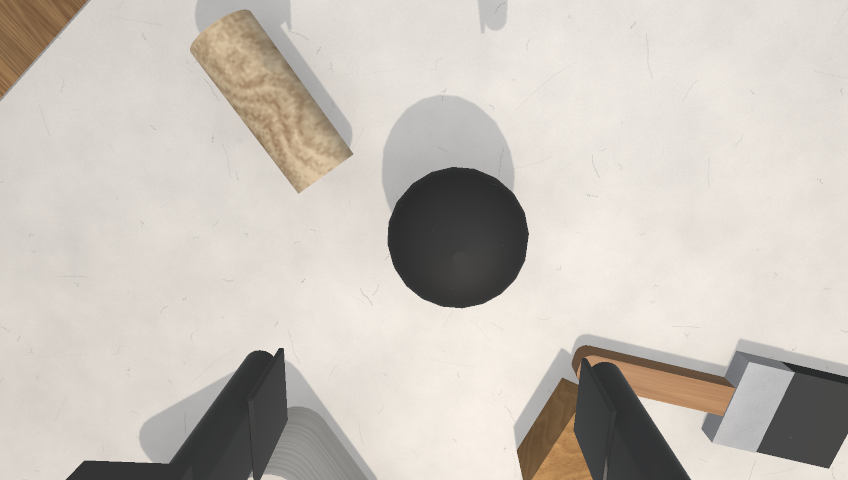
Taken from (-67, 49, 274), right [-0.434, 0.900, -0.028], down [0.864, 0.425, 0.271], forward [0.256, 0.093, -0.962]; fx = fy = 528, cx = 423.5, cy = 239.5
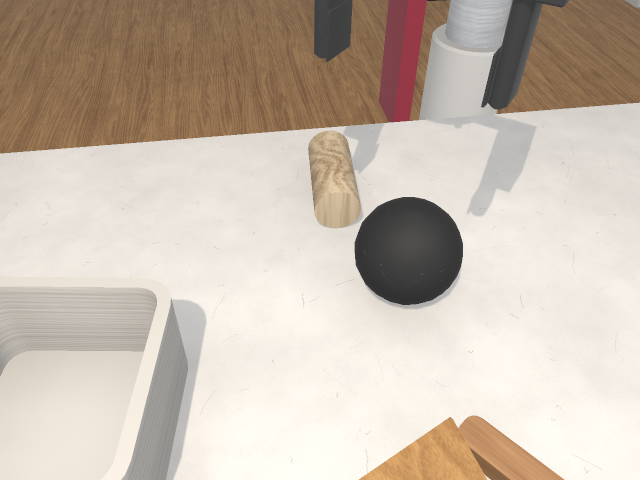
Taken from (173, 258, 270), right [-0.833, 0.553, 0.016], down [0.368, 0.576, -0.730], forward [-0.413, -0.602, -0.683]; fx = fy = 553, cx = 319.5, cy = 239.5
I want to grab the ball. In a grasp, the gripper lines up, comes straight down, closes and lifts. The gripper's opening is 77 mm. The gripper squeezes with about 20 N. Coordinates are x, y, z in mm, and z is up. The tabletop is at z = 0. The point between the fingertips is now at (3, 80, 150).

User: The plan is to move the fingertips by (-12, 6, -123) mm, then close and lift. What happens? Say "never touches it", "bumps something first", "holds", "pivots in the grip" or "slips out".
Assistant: holds
